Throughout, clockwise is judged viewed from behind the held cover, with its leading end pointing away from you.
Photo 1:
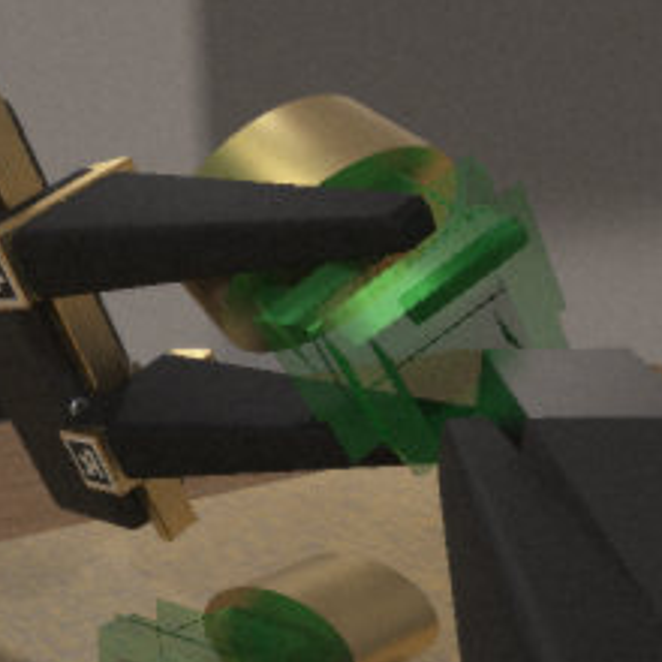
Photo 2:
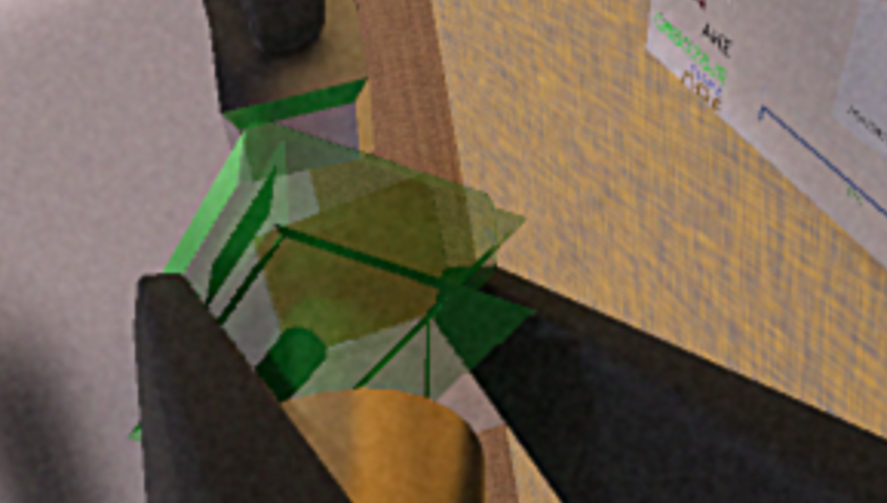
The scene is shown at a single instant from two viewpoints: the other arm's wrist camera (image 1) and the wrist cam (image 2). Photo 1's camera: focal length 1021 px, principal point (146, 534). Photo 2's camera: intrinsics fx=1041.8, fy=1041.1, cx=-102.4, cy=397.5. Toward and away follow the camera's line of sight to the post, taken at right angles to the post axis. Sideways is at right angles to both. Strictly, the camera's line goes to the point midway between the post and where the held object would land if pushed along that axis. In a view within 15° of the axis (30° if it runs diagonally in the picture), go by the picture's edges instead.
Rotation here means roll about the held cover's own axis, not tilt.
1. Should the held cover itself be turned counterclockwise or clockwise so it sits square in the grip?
counterclockwise
